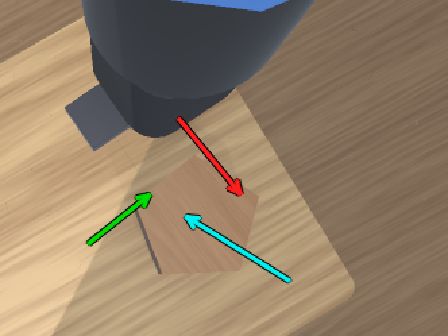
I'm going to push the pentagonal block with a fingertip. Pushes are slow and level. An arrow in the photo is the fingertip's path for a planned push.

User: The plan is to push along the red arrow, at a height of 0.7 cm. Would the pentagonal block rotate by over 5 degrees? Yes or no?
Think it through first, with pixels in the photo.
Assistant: The push goes from (179, 119) to (239, 192).
In the photo, it goes mostly down.
The center of mass is at (194, 221).
The push's line passes right of the center of mass.
Pushing down, right of the center of mass, turns it clockwise.
Answer: Yes
